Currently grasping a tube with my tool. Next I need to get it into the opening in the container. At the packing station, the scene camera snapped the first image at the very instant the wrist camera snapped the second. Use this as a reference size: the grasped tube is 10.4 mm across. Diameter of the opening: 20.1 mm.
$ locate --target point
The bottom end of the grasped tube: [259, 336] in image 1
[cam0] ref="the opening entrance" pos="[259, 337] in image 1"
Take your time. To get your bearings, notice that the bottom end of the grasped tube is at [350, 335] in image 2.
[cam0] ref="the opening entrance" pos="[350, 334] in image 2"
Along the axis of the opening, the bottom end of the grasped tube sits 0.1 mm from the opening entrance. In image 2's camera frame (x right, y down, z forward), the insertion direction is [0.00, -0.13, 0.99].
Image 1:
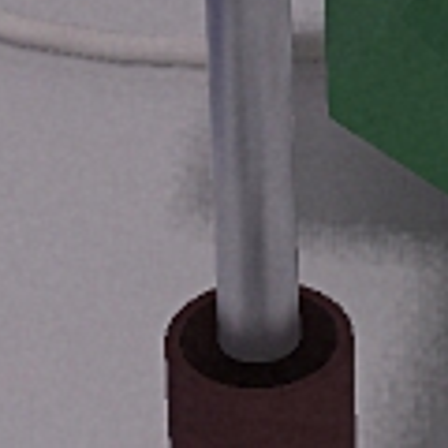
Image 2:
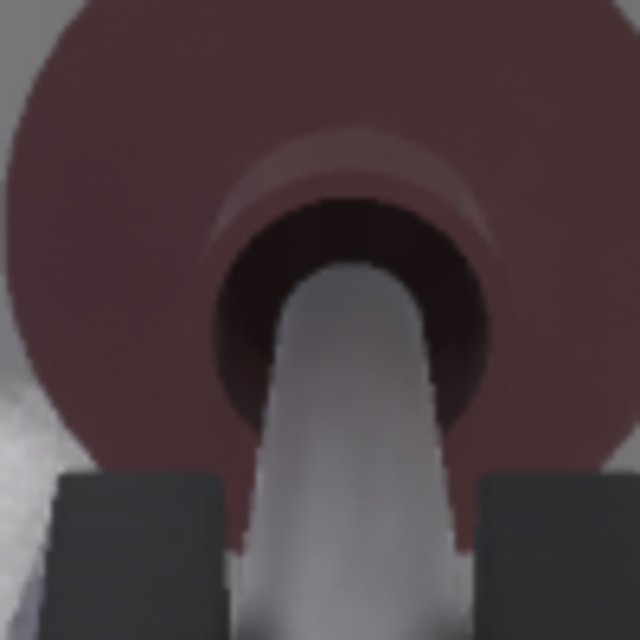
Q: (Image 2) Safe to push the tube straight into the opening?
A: Yes. It's lined up and straight, so slide it straight in.
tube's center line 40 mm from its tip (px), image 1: [250, 72]
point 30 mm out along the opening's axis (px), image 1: [252, 141]
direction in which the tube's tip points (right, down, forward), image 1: [0.01, 0.90, 0.44]
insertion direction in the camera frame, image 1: [0.01, 0.90, 0.44]
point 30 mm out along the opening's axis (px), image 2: [350, 418]
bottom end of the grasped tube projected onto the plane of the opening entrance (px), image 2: [350, 334]
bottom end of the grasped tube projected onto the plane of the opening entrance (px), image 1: [259, 337]
